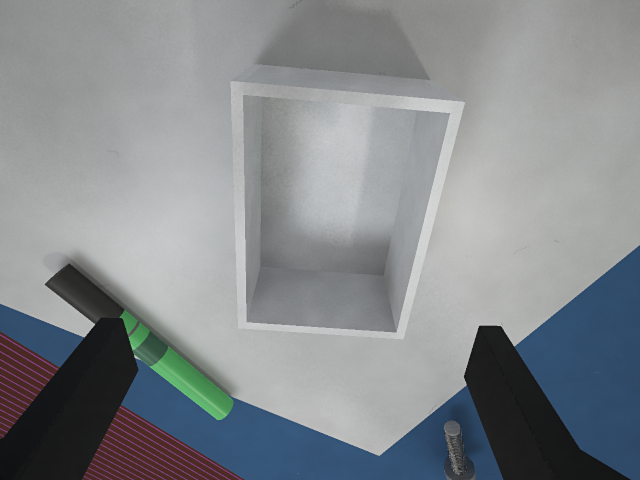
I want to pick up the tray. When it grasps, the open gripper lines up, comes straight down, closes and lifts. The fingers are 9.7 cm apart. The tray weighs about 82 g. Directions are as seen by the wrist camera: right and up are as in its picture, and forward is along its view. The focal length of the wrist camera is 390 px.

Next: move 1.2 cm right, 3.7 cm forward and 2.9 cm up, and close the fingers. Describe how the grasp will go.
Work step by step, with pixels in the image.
Open fingertips: (209, 244) and (463, 249)
Their height above the table: 5.8 cm
Way in: clear.
Between the pads: nothing. They close 0.9 cm short of it.
Answer: The fingers miss it, and close on air.
